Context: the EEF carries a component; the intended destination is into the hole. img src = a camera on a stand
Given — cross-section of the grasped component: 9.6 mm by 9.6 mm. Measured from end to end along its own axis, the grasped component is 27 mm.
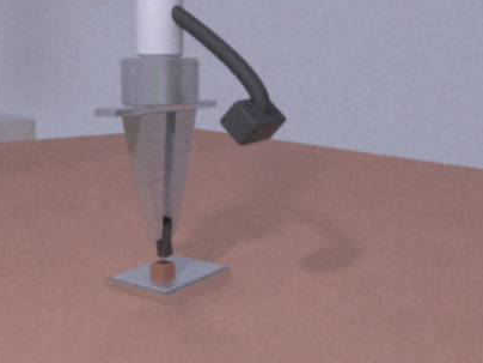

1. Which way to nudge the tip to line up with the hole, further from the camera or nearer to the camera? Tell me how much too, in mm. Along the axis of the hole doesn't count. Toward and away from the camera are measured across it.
Unclear from this view: probably between 1.0 mm further and 16.0 mm further. I'd look again from closer, or from another side.
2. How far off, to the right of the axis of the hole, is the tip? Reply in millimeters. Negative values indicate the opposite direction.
2.4
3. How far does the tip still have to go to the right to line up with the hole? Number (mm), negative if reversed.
-2.4
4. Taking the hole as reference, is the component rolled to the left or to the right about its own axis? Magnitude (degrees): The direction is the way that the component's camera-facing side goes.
Unclear from this view: probably between 40 degrees left and 11 degrees right. A closer look or another angle would help.
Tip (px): (165, 255)
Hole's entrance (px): (162, 262)
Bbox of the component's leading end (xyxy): [157, 252, 172, 258]
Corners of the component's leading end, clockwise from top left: (157, 256), (164, 252), (172, 254), (165, 258)
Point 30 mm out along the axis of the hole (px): (162, 228)
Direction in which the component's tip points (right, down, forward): [0.09, 0.99, 0.14]
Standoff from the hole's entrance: 7.0 mm
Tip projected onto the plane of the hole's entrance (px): (165, 263)
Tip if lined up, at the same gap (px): (162, 254)
